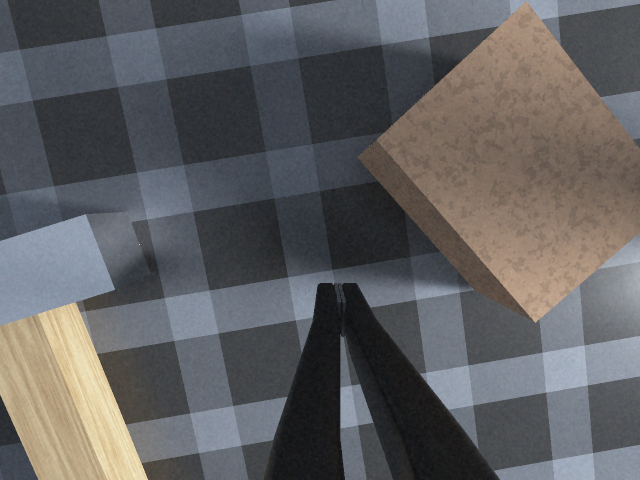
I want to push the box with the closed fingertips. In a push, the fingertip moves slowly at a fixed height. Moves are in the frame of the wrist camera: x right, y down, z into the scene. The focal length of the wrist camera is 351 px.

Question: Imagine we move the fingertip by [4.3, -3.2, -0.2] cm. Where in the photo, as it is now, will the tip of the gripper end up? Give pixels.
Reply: [464, 204]

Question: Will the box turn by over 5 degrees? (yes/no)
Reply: no

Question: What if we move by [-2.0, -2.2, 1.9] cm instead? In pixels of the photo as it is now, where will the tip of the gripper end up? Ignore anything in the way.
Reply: [286, 236]

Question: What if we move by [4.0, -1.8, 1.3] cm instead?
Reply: [438, 247]

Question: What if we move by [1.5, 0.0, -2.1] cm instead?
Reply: [393, 311]

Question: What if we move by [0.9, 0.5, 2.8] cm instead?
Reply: [355, 300]

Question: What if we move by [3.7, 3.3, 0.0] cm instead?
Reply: [442, 393]
